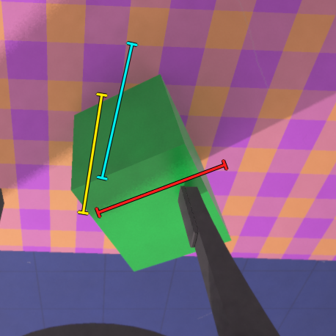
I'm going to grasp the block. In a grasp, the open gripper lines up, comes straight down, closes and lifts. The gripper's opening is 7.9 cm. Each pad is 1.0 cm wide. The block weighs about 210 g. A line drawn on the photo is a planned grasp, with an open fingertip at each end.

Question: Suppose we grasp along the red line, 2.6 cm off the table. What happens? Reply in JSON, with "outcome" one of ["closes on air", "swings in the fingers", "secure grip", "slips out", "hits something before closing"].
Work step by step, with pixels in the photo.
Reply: Open fingertips: (98, 212) and (224, 164)
Way in: clear.
The fingers overlap it by 3.8 cm from their tips.
Width at the pads: 5.3 cm
Once gripped, the pads press on it head-on.
Weight: about 210 g
Center of mass: (147, 173), 2.0 cm horizontally from the middle of where it's gripped
The pads can hold that.
Answer: {"outcome": "secure grip"}
